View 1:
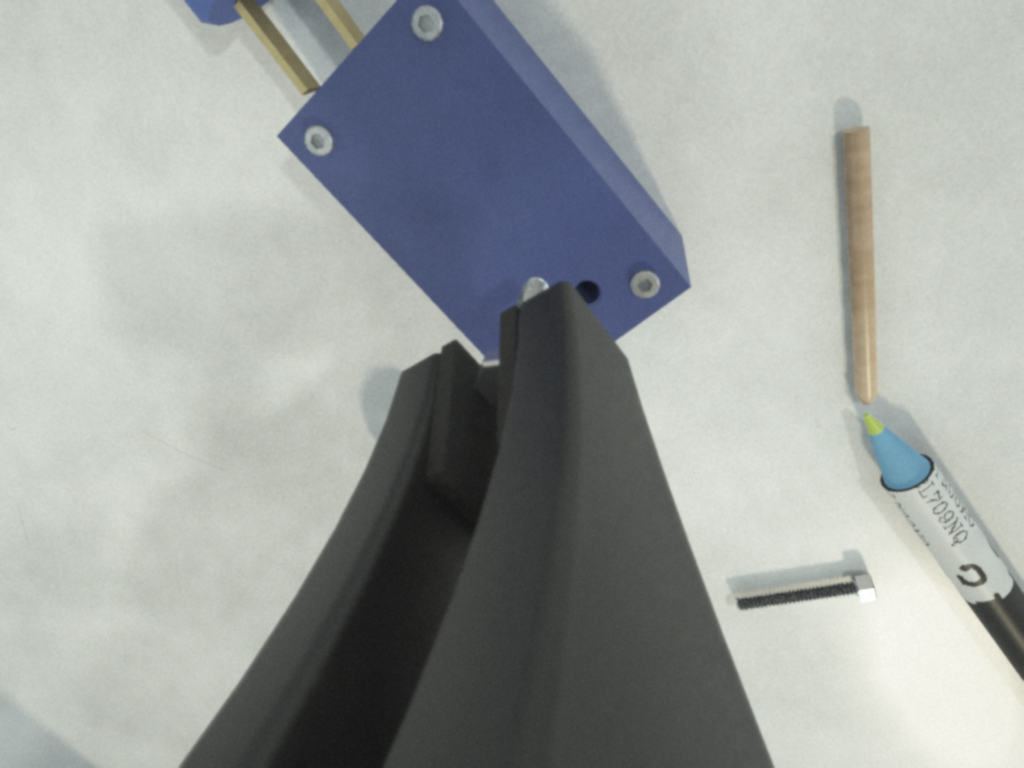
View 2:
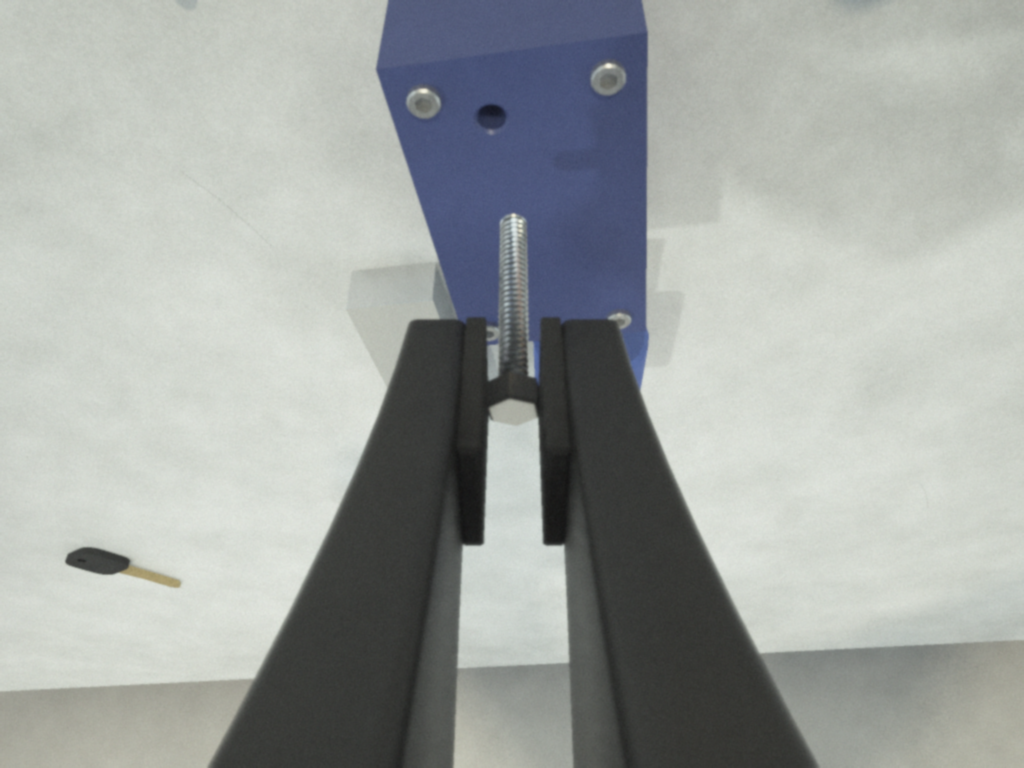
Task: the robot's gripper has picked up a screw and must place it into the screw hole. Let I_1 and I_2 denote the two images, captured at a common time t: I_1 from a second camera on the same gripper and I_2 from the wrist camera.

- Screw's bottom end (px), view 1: (536, 288)
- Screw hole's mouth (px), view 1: (586, 293)
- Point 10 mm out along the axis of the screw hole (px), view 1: (582, 315)
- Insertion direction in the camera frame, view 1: [0.15, -0.46, 0.87]
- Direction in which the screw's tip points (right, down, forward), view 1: [0.15, -0.46, 0.88]
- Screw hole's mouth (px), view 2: (491, 119)
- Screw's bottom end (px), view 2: (513, 222)
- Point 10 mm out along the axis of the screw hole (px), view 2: (490, 164)
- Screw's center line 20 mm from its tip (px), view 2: (513, 330)
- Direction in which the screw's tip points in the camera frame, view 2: [0.00, -0.83, 0.56]
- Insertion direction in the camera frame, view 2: [0.00, -0.83, 0.56]
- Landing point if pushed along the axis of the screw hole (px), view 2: (513, 165)
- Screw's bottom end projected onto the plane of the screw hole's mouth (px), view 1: (545, 262)
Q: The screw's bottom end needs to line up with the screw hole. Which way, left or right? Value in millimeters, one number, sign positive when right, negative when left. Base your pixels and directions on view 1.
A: +8
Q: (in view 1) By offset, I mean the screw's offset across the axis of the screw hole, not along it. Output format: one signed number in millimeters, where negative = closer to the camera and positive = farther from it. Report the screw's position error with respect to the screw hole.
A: -4
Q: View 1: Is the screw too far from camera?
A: No
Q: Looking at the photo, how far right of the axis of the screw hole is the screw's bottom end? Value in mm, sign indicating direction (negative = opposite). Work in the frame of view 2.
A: +3
